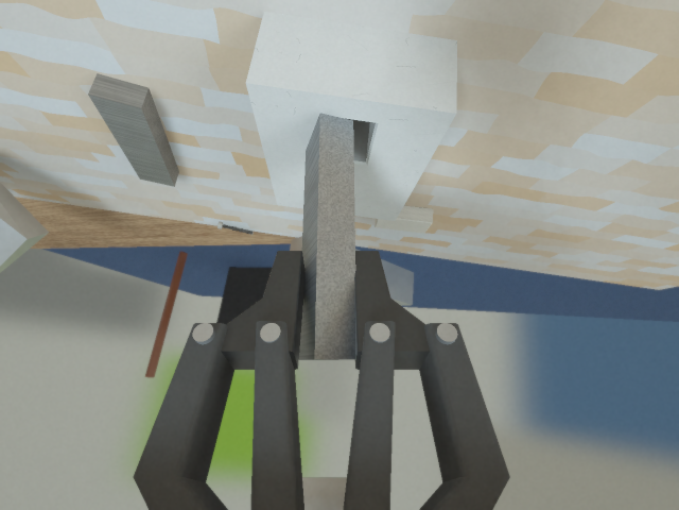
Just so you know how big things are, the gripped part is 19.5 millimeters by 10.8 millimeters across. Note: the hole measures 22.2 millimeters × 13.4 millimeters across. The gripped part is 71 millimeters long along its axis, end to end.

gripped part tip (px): (328, 136)
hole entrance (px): (351, 143)
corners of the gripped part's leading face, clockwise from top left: (320, 112), (353, 120), (334, 156), (305, 150)
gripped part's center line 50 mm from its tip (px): (326, 282)
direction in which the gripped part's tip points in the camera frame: [0.00, -0.95, 0.31]
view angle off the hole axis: 54°
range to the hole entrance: 12.1 cm
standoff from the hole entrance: 1.1 mm
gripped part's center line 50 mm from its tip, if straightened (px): (306, 281)
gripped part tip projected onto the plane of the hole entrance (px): (328, 133)
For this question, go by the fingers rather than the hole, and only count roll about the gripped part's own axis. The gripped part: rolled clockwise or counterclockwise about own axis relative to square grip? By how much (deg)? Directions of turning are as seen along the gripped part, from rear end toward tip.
clockwise, 18°
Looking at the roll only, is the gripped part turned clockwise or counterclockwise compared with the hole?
clockwise
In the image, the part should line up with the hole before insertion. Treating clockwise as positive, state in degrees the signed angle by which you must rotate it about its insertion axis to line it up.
-15°
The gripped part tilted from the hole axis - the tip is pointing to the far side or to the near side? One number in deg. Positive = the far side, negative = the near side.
1
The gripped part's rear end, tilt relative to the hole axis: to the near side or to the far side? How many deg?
near side, 1°
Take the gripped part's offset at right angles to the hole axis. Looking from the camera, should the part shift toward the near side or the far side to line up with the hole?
Far side
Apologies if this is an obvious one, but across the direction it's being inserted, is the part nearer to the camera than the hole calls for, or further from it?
nearer
